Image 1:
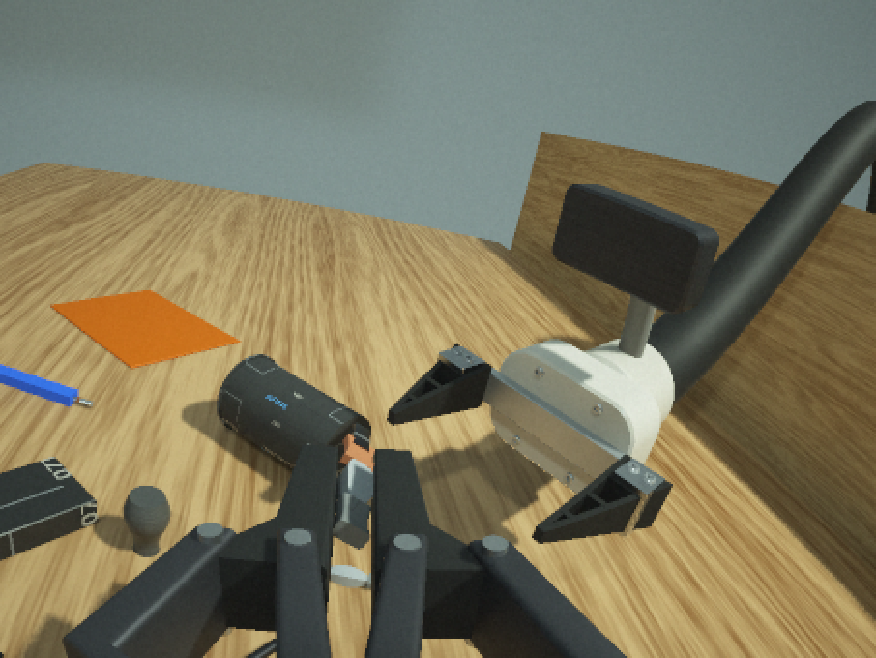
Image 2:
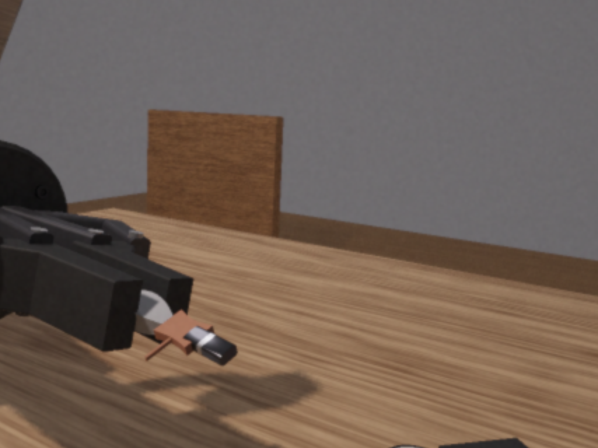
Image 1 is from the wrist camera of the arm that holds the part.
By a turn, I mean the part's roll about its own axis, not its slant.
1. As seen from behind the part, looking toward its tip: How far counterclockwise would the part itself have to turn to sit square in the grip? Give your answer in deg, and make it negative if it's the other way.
30.4
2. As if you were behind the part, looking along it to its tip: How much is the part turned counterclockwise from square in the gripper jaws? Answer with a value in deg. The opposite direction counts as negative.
-30.4
